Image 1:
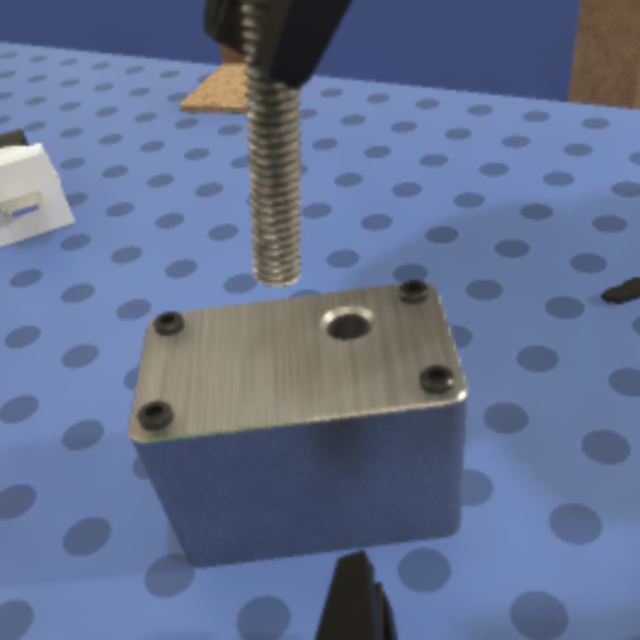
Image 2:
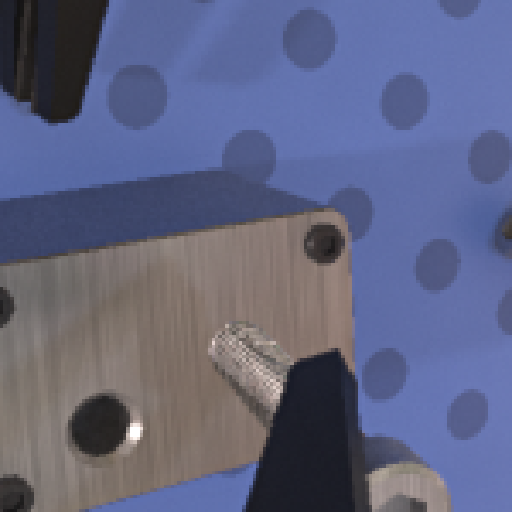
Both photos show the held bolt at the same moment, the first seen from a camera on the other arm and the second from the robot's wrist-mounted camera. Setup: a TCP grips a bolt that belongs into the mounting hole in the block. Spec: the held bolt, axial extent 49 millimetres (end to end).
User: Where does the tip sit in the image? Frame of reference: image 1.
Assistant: (277, 276)
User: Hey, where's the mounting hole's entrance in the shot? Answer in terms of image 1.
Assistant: (347, 322)
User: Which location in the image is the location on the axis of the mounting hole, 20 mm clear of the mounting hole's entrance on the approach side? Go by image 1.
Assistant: (337, 235)
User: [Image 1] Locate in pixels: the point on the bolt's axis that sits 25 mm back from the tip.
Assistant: (273, 116)
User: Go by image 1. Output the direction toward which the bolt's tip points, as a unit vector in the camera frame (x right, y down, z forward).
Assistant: [-0.05, 0.72, 0.69]
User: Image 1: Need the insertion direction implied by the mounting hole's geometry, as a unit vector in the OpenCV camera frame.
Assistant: [0.09, 0.67, 0.74]
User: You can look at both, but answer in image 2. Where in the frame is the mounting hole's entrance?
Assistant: (104, 429)
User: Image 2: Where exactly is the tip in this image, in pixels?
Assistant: (237, 347)
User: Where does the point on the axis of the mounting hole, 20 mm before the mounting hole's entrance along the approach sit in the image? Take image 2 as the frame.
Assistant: (157, 478)
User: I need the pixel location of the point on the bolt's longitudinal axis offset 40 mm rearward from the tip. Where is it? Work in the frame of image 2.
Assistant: (358, 483)
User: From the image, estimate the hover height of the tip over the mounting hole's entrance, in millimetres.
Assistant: 24 mm
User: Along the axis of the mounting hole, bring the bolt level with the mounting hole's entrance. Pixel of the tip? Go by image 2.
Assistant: (166, 304)
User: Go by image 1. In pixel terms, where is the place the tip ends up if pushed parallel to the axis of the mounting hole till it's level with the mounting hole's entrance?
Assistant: (297, 383)
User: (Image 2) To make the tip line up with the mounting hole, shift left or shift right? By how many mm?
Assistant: left, 10 mm
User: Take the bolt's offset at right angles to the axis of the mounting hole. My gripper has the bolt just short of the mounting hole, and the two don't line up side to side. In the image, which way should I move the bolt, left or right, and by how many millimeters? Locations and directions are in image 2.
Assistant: Left, 10 mm
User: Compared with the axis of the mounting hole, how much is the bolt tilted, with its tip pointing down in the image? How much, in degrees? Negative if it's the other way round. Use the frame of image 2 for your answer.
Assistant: -3.5
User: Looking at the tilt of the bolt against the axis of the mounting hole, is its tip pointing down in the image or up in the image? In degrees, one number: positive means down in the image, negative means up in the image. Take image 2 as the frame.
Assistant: -3.5
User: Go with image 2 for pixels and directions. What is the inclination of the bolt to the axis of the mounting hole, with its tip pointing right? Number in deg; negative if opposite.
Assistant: 8.3
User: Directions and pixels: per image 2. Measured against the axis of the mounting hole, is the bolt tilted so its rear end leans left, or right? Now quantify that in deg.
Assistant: left, 8.3 degrees
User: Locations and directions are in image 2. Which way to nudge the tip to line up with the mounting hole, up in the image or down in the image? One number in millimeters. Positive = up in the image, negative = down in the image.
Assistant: -17
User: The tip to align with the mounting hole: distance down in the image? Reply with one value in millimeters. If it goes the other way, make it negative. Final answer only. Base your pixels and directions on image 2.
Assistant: 17
